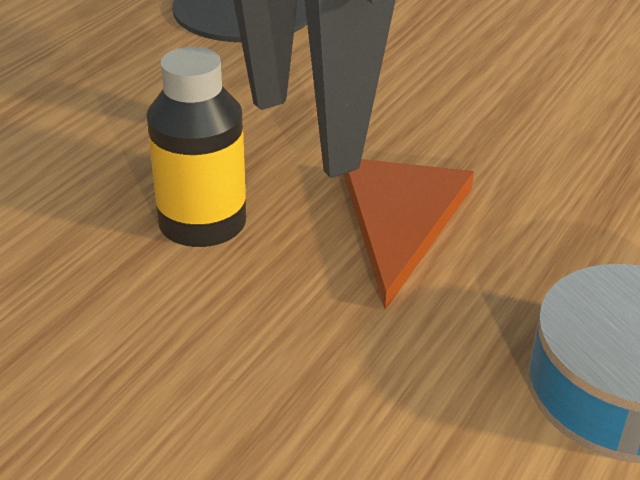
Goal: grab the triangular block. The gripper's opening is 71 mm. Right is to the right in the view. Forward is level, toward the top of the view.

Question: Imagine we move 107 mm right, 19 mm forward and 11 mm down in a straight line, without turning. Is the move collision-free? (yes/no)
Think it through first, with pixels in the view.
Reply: Path of the gripper's tip: (304, 136) to (493, 136)
Height above the table: 26 mm to 15 mm
Nothing is in the way.
Answer: yes
